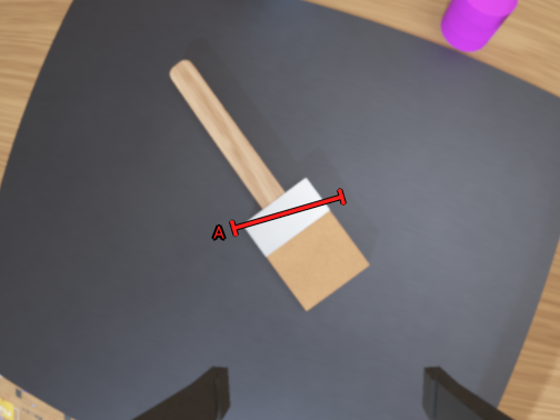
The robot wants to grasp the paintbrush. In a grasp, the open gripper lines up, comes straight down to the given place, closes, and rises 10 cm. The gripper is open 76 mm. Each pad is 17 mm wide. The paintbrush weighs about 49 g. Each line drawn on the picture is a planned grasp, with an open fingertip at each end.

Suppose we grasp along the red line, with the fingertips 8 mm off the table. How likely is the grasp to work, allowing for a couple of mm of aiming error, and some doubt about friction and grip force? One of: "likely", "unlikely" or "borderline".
likely
